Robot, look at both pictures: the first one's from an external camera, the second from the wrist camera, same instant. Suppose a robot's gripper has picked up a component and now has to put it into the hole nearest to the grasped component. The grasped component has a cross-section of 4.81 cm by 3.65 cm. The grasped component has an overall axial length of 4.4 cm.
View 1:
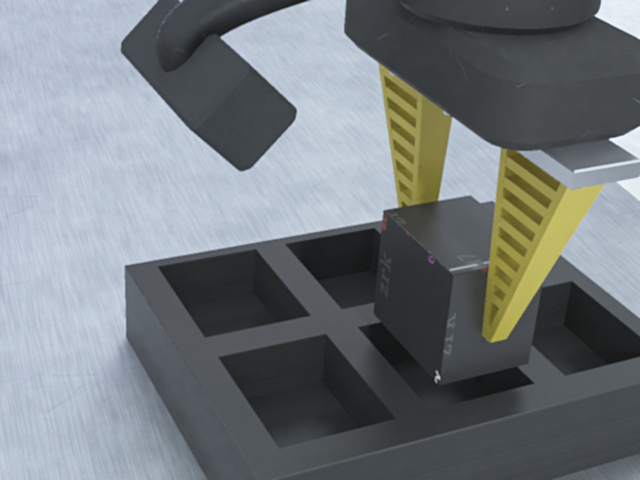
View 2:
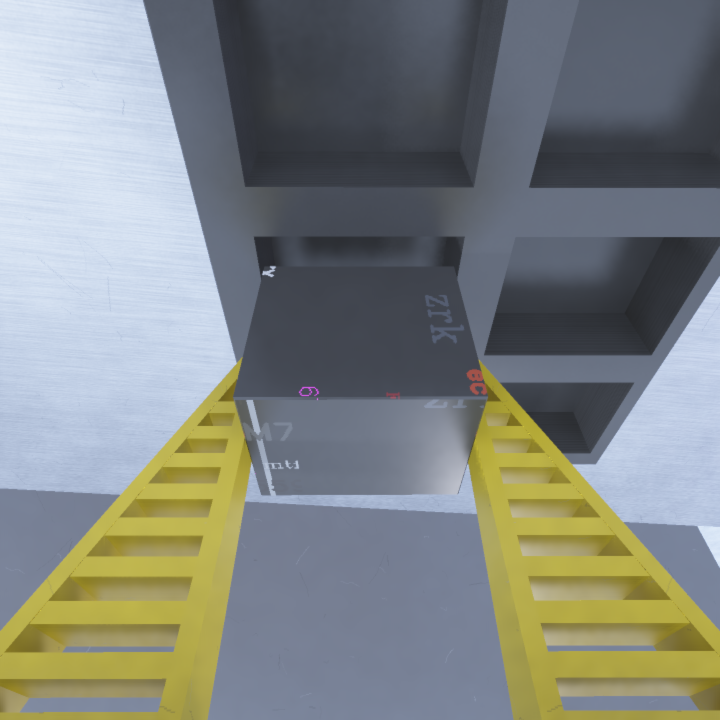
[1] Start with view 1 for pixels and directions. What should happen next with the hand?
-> It's lined up and straight, so push it straight in.
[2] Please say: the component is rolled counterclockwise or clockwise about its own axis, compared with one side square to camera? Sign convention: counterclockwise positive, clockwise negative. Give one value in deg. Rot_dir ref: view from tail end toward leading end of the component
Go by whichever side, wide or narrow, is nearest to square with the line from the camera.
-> 35.1
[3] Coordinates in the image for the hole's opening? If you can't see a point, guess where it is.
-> [443, 354]
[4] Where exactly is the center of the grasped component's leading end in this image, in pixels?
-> [448, 338]
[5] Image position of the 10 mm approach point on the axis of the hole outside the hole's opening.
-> [446, 331]
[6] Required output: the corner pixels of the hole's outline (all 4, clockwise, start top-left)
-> [357, 327], [455, 306], [534, 383], [430, 410]
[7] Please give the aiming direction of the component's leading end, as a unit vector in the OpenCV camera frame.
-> [-0.06, 0.88, 0.48]
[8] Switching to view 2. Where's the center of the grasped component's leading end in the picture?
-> [359, 320]
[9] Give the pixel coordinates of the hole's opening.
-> [359, 302]
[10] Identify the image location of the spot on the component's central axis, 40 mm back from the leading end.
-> [360, 437]
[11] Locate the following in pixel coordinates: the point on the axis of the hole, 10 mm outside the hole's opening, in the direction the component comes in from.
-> [359, 325]
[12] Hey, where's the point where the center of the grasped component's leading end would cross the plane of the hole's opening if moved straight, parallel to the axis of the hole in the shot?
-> [359, 306]
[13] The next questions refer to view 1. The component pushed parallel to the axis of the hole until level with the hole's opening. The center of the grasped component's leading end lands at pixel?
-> [446, 353]
